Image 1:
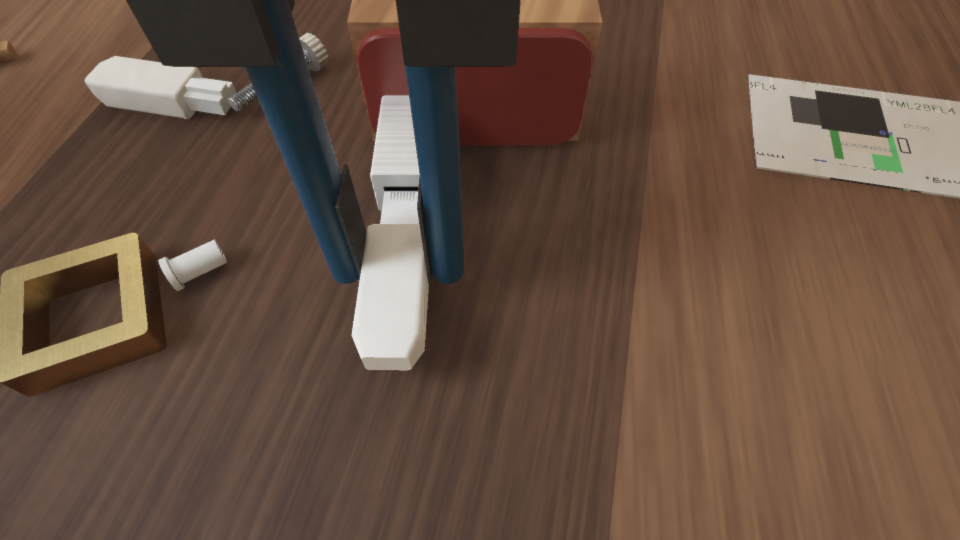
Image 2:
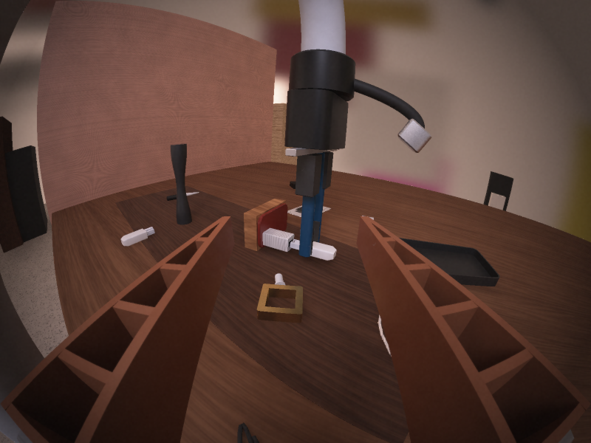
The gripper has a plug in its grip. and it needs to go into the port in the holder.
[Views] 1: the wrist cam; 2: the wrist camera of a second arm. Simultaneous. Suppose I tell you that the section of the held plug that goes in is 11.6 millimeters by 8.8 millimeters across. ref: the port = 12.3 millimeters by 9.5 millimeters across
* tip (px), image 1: (404, 197)
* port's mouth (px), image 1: (404, 194)
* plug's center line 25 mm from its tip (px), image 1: (397, 263)
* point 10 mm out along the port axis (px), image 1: (401, 218)
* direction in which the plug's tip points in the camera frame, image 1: [0.00, -0.84, 0.55]
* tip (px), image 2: (292, 243)
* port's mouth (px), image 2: (290, 242)
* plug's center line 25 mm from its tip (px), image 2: (310, 248)
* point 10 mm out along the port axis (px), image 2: (298, 244)
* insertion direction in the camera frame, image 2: [-0.90, -0.21, 0.38]
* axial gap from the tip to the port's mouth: 1.6 mm
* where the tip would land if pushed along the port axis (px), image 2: (290, 242)
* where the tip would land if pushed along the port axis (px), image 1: (404, 194)
